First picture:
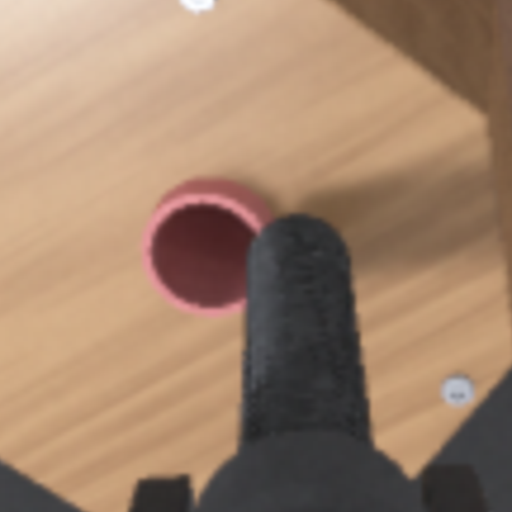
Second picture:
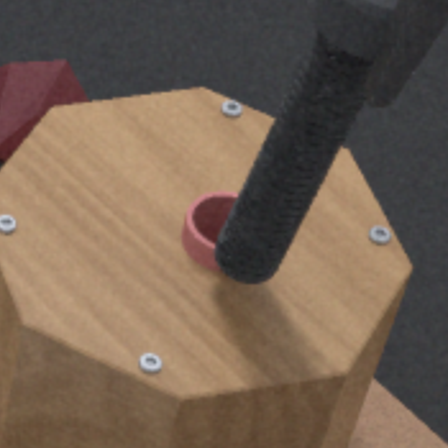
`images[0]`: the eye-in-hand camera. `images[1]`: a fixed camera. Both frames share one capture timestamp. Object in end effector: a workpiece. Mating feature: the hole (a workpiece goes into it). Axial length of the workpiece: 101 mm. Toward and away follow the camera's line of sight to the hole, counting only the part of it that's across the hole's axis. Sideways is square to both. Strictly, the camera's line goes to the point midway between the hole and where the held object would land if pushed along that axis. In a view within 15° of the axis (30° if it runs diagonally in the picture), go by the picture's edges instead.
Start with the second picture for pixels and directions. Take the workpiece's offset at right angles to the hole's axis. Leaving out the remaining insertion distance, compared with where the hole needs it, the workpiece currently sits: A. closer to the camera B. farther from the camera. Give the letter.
A
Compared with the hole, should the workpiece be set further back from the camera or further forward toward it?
Further back
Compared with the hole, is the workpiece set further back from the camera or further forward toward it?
Further forward
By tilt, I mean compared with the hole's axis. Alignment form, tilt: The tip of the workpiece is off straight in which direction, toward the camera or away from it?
The tip is off straight by 6° away from the camera.
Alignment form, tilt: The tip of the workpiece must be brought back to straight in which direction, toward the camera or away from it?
The tip must be brought back 6° toward the camera.
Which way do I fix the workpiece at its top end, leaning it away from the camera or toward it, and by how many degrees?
Away from the camera, 6°
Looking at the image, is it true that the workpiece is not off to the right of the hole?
No
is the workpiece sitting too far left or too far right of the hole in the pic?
too far right
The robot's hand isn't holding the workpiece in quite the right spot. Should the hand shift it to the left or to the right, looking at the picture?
It should shift it to the left.
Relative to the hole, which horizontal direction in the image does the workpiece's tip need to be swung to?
Right
